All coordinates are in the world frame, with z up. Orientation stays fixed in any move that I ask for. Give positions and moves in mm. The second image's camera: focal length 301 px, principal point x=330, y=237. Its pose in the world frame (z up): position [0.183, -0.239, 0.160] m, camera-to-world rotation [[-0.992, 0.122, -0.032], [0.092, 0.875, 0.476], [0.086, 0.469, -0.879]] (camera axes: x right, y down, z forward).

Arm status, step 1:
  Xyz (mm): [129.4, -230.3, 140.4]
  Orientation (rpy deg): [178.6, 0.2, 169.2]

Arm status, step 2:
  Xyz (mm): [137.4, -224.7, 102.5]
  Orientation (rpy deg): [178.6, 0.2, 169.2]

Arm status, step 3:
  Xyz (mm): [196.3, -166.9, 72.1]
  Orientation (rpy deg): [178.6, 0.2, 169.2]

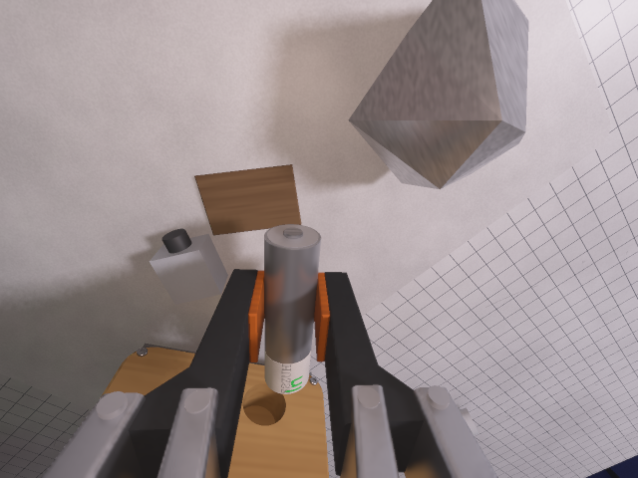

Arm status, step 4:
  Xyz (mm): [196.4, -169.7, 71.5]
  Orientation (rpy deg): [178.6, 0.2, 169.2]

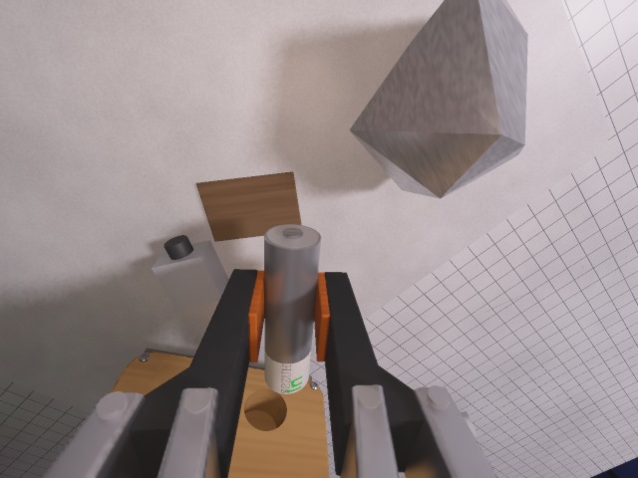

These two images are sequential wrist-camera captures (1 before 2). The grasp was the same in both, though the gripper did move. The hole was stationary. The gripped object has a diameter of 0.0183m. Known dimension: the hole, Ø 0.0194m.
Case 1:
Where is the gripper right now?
[196.4, -169.7, 71.5]
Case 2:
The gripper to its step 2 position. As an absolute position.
[137.4, -224.7, 102.5]
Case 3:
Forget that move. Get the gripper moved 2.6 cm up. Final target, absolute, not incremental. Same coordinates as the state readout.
[196.4, -169.7, 97.5]
